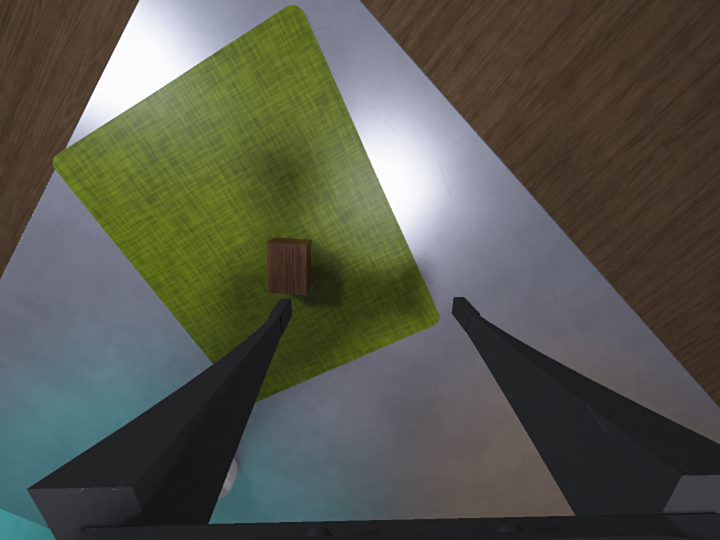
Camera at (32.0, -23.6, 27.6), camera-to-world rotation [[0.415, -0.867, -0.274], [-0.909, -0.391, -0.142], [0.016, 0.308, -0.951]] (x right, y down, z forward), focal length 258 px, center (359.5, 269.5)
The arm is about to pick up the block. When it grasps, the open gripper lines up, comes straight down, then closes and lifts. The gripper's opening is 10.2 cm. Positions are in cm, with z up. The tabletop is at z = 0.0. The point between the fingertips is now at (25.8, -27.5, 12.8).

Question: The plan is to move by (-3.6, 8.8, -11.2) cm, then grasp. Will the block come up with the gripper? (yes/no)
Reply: yes

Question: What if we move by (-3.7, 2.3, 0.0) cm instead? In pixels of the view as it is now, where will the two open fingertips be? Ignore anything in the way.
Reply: (238, 340) and (393, 338)

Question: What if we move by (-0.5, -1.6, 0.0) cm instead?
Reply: (312, 322) and (469, 320)

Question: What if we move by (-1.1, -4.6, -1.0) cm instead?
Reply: (351, 337) and (495, 335)

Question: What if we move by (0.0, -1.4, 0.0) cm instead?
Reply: (313, 315) and (471, 313)
